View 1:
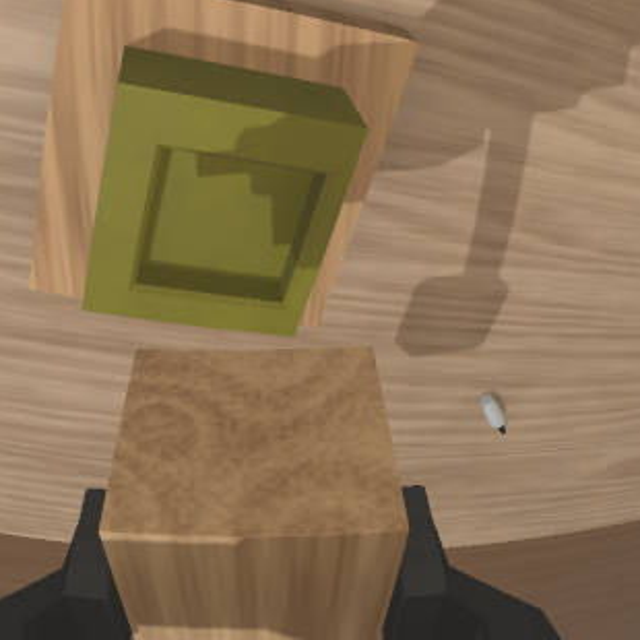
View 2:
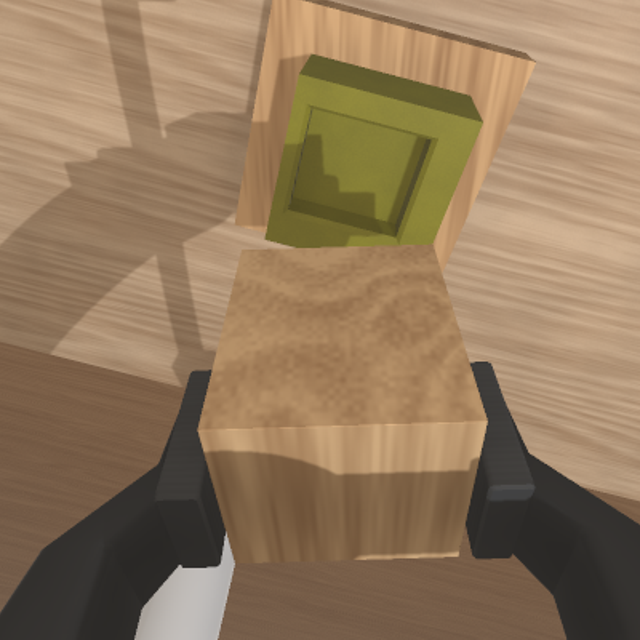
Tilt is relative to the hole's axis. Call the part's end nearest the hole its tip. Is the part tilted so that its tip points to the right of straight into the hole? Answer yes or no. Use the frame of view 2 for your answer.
no
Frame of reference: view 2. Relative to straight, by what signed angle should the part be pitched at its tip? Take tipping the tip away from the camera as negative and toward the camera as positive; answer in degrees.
-2°
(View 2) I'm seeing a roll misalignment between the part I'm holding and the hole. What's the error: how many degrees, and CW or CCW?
15° CCW
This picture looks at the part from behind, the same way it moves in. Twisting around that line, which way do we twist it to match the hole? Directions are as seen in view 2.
Clockwise.
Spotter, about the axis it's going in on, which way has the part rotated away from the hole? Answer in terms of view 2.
Counterclockwise
